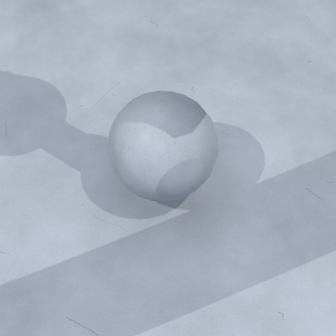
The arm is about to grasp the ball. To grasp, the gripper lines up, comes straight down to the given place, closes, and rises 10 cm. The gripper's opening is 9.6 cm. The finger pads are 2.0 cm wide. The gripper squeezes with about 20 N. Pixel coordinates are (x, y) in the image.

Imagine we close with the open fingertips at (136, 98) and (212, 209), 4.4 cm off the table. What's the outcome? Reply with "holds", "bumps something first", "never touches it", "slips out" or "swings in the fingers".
holds
